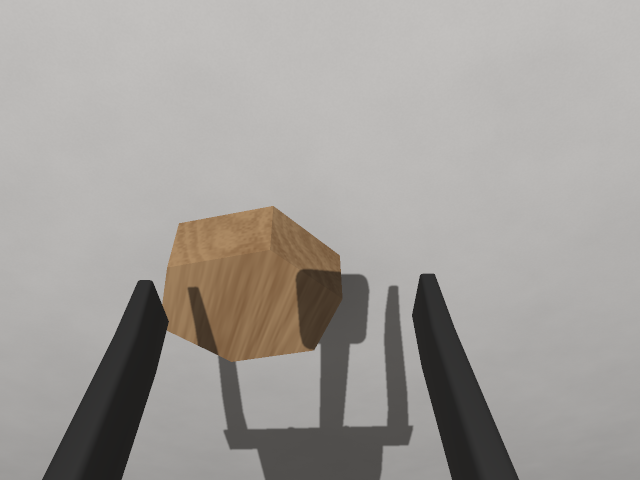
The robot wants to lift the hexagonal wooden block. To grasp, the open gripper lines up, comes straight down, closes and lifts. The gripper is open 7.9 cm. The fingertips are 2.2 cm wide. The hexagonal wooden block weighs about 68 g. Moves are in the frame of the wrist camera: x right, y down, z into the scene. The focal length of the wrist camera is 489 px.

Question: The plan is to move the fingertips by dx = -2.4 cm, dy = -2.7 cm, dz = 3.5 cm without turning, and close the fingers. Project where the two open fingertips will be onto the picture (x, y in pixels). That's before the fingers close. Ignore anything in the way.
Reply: [128, 220] and [334, 216]

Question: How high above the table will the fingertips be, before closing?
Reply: 1.4 cm

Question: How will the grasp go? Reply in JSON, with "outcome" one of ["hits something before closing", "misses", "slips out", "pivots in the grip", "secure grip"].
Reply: {"outcome": "slips out"}
